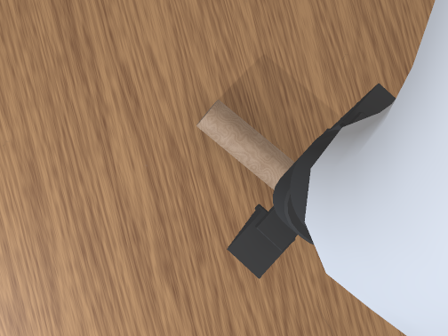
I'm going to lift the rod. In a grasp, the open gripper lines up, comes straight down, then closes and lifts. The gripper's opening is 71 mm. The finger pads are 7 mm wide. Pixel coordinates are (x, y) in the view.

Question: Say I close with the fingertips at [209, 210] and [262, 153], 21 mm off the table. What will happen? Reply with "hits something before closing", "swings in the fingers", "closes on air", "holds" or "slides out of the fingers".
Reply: hits something before closing
